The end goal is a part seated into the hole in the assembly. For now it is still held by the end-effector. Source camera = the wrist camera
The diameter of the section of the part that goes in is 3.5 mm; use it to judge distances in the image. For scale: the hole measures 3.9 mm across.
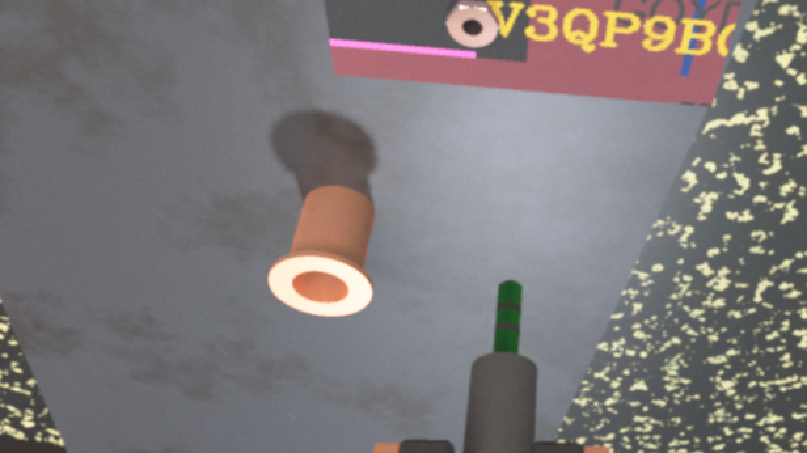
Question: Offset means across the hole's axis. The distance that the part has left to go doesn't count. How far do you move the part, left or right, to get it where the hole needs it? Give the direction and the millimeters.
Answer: 10.8 mm left

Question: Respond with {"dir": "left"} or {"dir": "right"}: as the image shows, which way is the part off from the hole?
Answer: {"dir": "right"}

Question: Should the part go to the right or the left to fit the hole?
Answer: It should go to the left.
